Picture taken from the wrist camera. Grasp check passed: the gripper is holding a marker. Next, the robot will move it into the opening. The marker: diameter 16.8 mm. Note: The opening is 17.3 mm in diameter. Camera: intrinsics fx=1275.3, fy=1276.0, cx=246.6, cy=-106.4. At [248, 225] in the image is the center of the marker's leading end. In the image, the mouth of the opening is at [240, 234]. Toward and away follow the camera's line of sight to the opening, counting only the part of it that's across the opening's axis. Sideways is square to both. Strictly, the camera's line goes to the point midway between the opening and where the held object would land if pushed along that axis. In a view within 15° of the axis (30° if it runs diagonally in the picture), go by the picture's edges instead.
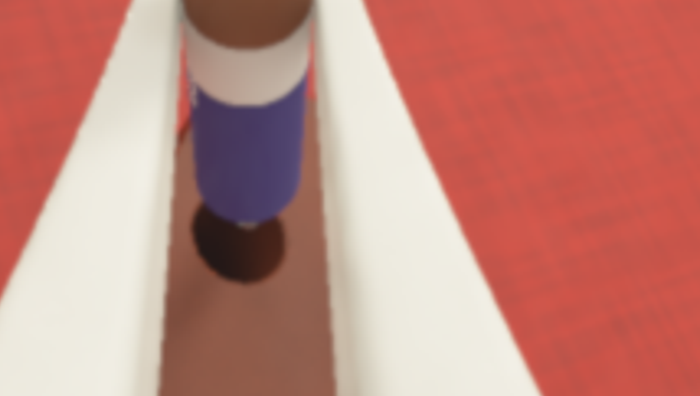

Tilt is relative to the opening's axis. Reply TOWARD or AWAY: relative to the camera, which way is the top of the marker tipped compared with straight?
TOWARD
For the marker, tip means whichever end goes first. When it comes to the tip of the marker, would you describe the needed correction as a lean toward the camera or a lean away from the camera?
Toward
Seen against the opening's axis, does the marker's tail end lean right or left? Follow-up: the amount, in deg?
left, 15°
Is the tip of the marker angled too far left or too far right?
Too far right
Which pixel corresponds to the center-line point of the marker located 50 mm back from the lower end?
[247, 79]
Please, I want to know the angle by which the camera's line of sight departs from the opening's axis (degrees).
31°
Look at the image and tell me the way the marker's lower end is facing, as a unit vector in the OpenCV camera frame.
[0.00, 0.61, 0.79]
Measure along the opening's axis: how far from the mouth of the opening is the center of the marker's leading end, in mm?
4 mm
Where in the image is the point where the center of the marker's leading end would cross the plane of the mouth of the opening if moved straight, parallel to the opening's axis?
[240, 234]
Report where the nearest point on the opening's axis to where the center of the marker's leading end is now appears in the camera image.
[248, 225]
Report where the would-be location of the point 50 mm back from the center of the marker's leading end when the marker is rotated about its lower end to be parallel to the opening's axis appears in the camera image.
[367, 84]
